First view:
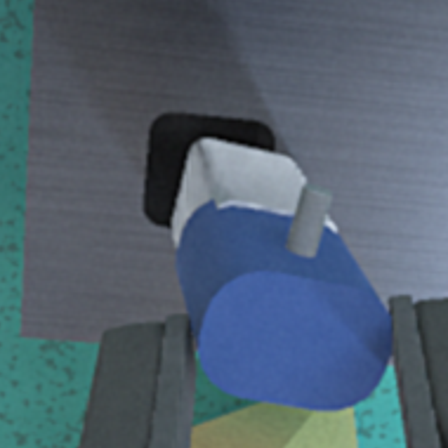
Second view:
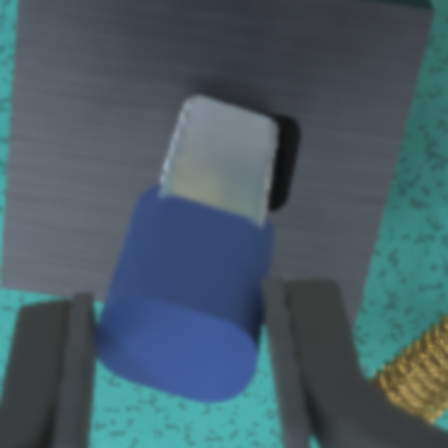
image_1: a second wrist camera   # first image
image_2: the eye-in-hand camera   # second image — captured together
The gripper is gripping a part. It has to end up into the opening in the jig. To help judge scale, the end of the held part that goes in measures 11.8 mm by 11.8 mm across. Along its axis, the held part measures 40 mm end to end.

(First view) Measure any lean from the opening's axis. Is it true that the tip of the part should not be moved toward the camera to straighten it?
No
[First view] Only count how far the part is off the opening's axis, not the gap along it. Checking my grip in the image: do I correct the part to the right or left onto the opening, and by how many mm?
Left, 2.5 mm
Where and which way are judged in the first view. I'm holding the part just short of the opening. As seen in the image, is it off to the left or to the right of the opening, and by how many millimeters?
To the right, 2.5 mm
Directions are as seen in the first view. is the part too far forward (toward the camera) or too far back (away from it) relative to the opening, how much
too far back, 2.5 mm
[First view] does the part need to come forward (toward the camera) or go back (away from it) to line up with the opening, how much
forward, 2.5 mm
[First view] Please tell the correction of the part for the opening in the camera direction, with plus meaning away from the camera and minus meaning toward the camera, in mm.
-2.5 mm
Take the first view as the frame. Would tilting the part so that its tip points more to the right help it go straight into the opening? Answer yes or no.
yes
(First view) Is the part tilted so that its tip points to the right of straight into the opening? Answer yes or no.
no
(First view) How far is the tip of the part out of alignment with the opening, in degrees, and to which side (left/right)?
6 degrees, left
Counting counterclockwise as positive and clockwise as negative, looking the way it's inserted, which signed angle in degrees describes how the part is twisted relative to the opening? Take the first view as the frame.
-8°
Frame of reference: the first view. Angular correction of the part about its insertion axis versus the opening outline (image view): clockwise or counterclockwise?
counterclockwise
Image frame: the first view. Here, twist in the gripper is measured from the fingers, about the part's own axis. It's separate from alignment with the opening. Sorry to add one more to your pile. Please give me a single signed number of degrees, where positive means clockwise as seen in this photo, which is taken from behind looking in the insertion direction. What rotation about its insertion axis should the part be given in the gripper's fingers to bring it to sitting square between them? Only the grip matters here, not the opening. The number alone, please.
-20
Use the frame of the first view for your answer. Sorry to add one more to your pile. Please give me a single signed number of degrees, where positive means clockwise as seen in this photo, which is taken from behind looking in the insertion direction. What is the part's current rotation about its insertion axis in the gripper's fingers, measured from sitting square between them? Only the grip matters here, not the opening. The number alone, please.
20
